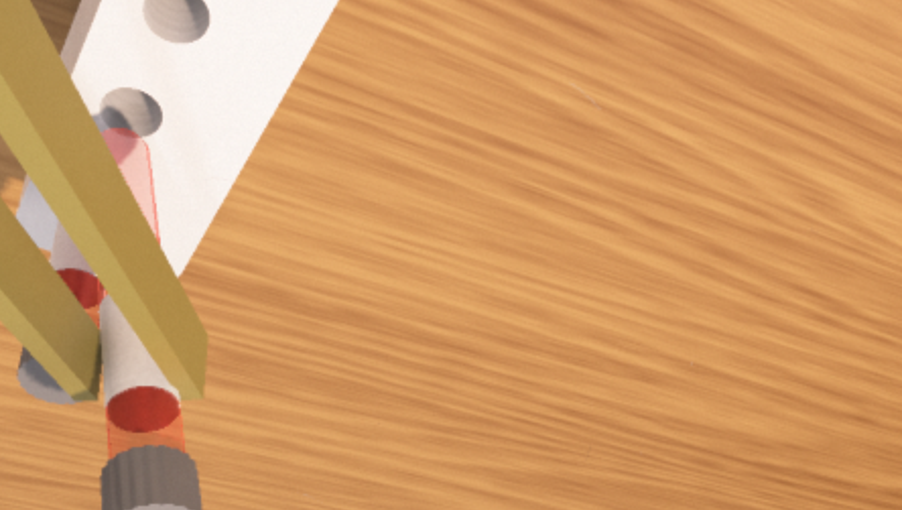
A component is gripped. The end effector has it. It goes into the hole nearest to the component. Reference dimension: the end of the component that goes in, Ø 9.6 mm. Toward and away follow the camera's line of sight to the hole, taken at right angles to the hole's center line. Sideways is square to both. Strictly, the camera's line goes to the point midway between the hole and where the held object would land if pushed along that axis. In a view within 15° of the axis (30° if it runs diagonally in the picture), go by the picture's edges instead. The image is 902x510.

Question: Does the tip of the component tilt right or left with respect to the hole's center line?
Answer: Left

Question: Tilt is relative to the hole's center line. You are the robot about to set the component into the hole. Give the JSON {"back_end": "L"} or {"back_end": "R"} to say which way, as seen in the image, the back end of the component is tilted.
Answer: {"back_end": "R"}

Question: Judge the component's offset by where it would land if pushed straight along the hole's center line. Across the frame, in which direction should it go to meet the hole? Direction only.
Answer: right

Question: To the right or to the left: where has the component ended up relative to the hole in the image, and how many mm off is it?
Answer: To the left, 0.9 mm

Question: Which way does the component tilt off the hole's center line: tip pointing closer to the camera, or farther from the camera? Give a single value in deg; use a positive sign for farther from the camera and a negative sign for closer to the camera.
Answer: 4

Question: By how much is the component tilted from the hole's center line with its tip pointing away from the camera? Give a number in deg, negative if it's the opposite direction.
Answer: 4

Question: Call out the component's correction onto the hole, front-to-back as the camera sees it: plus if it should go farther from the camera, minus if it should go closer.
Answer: -2.6 mm

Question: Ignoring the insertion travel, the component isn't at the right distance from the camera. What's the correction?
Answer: Bring it closer to the camera.
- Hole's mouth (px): [131, 113]
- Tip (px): [119, 150]
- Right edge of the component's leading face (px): [146, 153]
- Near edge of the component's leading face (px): [122, 128]
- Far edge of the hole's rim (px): [127, 136]
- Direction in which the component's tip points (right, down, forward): [-0.25, -0.76, 0.60]
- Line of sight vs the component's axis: 36°

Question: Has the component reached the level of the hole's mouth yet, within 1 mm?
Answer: No
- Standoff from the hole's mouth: 0.0068 m
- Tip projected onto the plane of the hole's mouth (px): [124, 124]
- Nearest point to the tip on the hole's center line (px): [127, 138]
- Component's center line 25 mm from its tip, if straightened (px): [100, 256]
